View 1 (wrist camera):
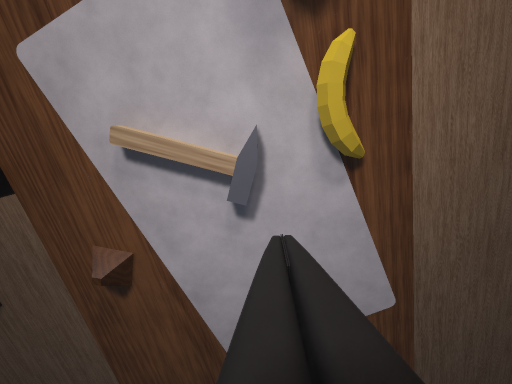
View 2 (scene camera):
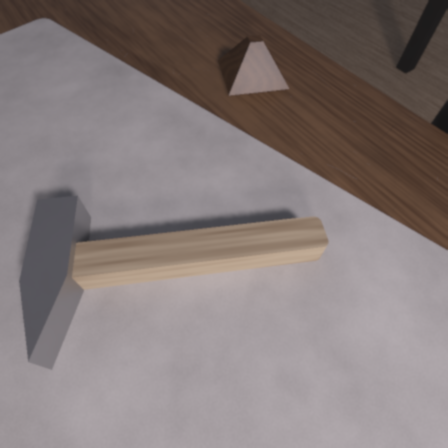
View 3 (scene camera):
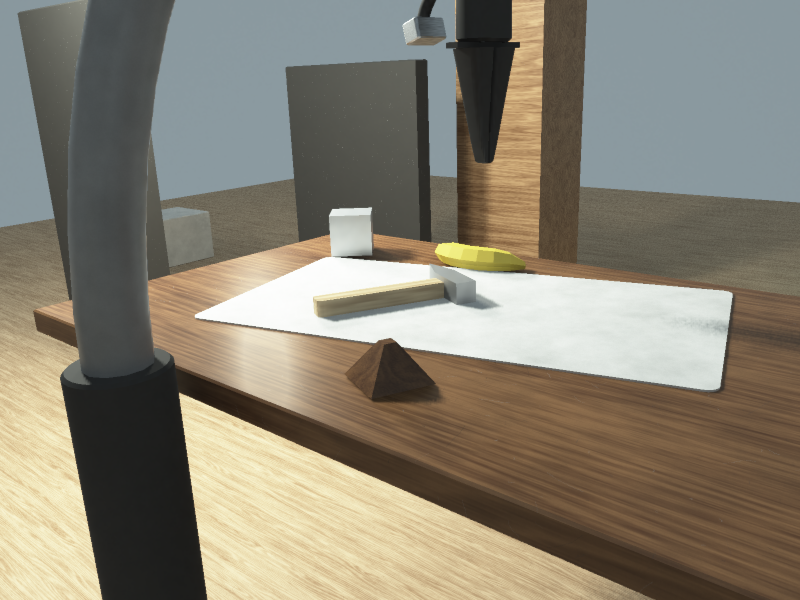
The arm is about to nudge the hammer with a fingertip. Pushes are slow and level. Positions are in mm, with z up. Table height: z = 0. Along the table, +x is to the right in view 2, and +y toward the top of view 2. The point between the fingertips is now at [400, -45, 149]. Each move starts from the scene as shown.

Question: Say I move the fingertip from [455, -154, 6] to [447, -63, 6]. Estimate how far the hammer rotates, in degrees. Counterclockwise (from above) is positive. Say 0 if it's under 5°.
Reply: -7

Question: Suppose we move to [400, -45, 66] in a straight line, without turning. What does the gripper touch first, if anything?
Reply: Nothing

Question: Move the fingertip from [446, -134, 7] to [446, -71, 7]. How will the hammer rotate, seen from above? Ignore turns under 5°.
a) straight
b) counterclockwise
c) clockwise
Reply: a
